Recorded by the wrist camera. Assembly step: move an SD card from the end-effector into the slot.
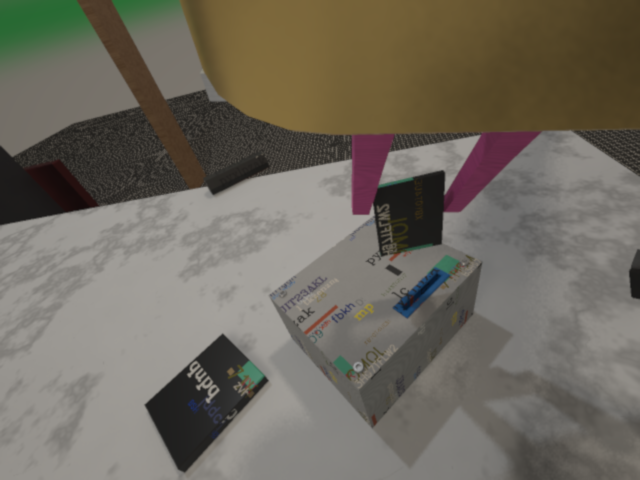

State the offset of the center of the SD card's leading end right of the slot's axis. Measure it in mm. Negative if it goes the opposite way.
-4
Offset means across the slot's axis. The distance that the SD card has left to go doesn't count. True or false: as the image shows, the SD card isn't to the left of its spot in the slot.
False
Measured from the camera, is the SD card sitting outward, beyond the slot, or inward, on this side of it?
Outward
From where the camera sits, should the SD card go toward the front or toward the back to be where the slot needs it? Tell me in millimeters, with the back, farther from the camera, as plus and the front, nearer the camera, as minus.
-3 mm
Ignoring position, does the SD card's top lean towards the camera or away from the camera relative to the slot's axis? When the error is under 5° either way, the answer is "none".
none
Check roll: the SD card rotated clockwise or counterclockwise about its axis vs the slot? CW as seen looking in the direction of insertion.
Clockwise
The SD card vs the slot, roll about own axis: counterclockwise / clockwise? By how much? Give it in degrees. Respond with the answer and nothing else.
Clockwise, 36°
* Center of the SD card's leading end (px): (410, 249)
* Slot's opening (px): (422, 290)
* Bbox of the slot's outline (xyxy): [401, 272, 441, 309]
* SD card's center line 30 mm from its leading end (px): (407, 184)
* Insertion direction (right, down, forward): [0.23, 0.74, 0.64]
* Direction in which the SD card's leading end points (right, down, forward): [0.23, 0.74, 0.64]
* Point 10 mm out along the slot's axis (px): (422, 274)
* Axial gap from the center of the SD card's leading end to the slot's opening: 22 mm
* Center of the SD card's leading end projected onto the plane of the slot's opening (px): (411, 284)
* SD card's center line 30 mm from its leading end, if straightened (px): (407, 184)
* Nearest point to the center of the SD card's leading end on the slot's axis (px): (421, 254)
